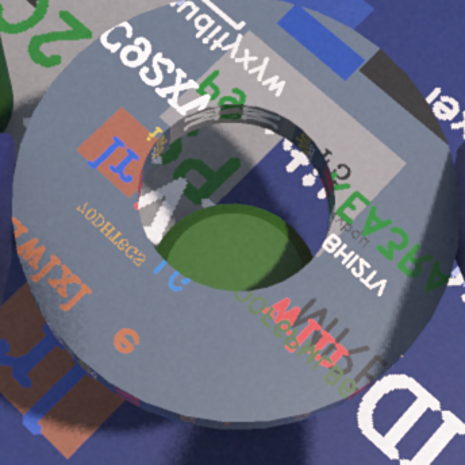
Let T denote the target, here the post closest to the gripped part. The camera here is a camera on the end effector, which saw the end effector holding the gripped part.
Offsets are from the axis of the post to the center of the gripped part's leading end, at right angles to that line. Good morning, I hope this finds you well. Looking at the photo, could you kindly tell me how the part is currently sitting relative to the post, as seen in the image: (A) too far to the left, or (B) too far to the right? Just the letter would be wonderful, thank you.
A

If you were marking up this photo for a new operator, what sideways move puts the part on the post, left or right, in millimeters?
Right, 2 mm

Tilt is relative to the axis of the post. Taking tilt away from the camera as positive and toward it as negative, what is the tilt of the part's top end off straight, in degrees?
-3°

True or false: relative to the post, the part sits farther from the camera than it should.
True
